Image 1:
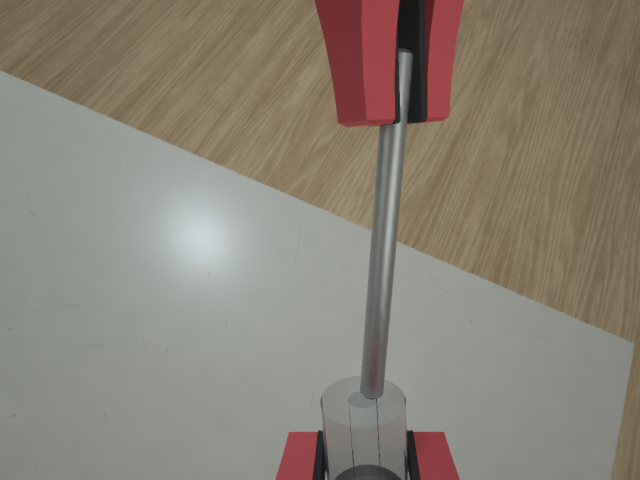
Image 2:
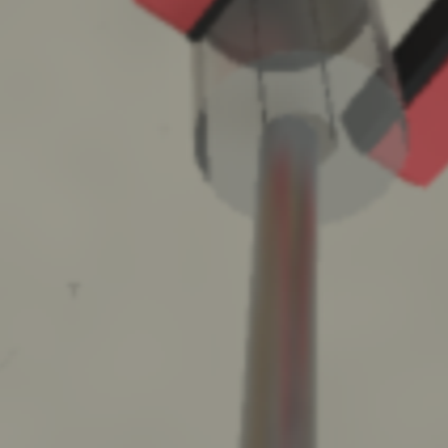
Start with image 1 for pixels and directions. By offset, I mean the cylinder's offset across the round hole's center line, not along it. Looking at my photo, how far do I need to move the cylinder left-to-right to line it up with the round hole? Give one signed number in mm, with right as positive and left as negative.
-1.9 mm
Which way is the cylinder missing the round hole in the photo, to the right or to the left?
It's missing it to the right.
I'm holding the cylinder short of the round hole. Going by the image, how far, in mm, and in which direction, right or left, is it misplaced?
1.9 mm, right
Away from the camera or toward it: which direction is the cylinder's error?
Toward the camera.
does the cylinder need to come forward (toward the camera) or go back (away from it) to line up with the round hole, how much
back, 0.7 mm
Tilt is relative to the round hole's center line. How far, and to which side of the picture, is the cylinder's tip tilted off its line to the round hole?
7° to the left
